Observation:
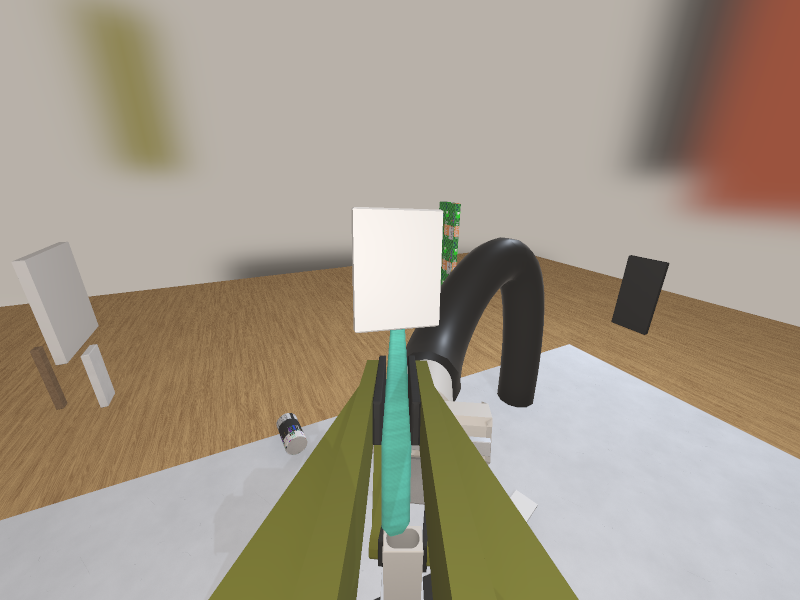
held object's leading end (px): (395, 531)
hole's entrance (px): (402, 538)
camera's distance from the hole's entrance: 16.3 cm
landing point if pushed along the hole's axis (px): (395, 538)
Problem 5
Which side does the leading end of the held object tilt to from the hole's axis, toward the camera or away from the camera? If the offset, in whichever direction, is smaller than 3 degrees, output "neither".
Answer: toward
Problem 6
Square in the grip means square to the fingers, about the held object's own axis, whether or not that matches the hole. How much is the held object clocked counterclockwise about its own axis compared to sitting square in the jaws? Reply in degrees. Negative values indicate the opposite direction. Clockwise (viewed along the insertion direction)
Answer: +18
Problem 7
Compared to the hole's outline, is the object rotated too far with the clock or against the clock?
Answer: against
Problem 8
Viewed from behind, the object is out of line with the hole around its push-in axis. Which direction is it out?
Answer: Counterclockwise
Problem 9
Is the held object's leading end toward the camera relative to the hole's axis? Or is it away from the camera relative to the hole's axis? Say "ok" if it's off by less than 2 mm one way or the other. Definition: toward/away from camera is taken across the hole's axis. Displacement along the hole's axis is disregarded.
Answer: ok
